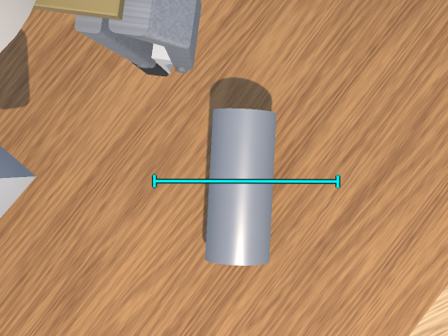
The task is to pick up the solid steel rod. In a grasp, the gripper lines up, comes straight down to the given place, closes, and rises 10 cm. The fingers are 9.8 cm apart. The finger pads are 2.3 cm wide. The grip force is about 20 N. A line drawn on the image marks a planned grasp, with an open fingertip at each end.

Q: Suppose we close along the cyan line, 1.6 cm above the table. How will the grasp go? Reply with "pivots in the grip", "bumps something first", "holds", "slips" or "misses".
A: holds
